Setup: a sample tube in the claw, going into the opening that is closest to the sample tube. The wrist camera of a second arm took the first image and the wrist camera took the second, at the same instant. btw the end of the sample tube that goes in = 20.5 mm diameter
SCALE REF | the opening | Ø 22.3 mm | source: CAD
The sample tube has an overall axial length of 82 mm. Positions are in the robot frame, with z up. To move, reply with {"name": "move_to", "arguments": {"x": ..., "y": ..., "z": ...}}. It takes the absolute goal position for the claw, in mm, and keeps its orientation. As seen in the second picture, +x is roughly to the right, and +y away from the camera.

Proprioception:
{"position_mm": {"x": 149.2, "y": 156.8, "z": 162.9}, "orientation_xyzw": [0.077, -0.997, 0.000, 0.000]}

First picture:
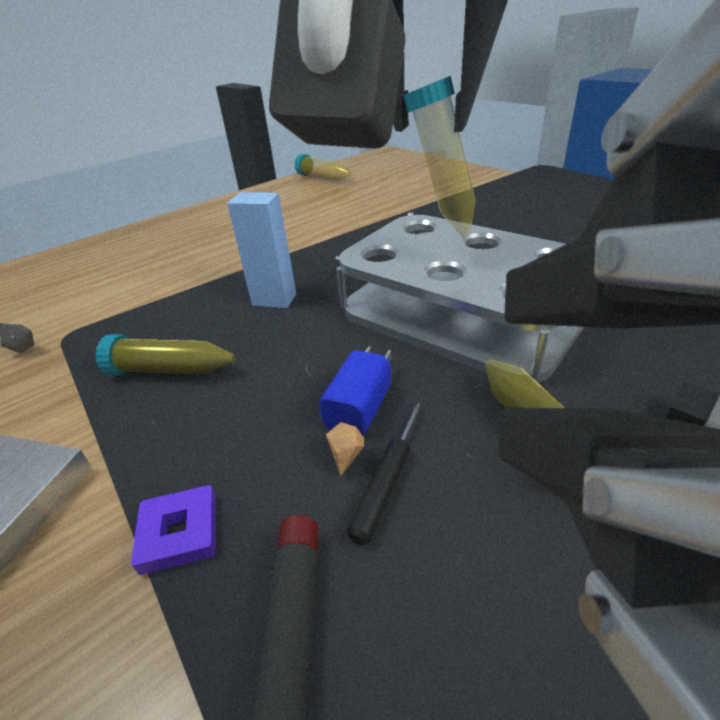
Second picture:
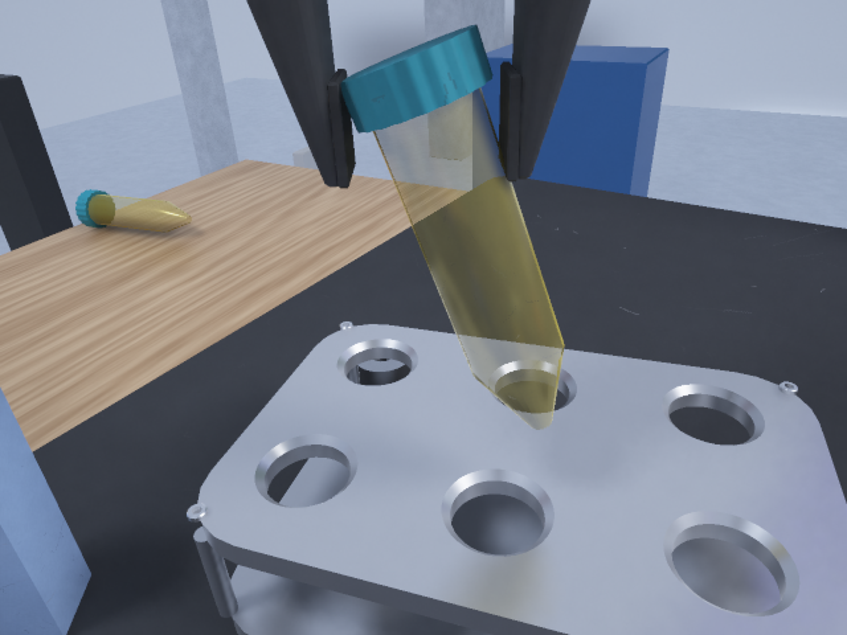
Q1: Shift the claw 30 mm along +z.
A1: {"name": "move_to", "arguments": {"x": 149.2, "y": 156.8, "z": 192.9}}
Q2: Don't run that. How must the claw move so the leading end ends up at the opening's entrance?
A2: {"name": "move_to", "arguments": {"x": 140.2, "y": 148.8, "z": 142.4}}
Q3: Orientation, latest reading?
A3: [0.077, -0.997, 0.000, 0.000]
